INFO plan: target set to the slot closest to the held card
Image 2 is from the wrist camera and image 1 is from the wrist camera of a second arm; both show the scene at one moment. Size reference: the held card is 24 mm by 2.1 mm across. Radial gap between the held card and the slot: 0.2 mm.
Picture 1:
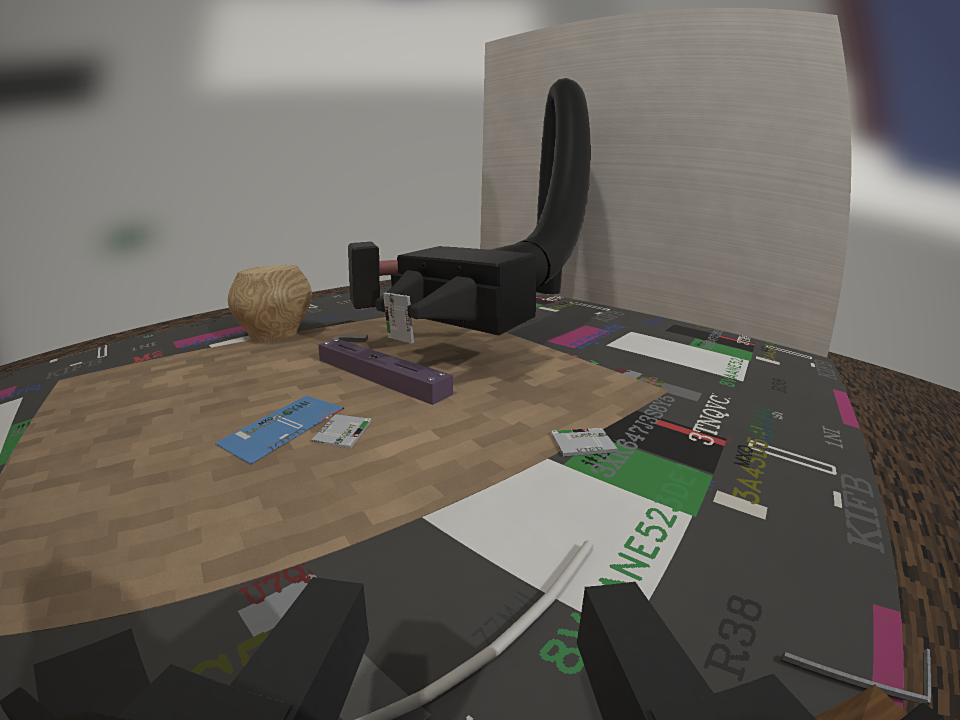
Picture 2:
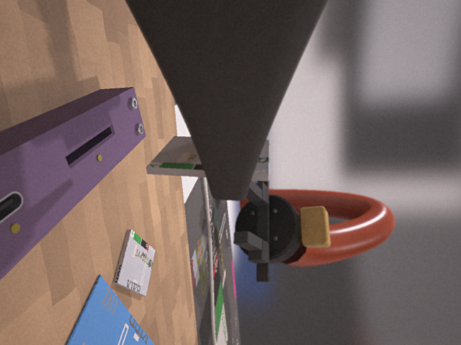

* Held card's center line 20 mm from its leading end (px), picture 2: (227, 155)
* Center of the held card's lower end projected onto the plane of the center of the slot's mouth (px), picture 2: (98, 155)
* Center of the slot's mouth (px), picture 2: (93, 143)
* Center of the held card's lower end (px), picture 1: (400, 340)

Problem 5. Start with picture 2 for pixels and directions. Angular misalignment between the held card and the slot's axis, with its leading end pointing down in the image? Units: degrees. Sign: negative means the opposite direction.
-5

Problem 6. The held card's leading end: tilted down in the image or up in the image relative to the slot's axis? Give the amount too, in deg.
5° up
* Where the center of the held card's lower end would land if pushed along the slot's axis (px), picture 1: (401, 368)

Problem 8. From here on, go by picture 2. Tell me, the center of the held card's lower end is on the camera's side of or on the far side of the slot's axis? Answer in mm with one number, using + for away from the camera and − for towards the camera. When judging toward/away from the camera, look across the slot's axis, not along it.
2

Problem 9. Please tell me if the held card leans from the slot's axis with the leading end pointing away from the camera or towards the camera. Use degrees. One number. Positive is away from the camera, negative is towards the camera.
0
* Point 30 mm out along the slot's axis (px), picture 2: (190, 139)
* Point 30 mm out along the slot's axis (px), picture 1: (404, 325)
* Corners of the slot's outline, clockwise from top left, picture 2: (67, 157), (111, 126), (113, 133), (70, 165)
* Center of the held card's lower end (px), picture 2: (161, 152)
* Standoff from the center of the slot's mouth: 20 mm
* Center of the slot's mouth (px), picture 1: (405, 366)
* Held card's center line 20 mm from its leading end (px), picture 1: (397, 312)

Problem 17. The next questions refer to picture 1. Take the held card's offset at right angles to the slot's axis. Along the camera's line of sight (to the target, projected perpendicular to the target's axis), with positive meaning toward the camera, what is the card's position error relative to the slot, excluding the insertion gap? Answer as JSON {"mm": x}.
{"mm": 3}

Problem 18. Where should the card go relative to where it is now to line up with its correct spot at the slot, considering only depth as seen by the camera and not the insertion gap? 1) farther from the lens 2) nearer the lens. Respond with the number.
1

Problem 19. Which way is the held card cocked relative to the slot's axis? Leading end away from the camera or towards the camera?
Away

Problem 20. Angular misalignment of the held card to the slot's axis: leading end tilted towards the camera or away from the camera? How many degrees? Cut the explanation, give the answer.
2° away
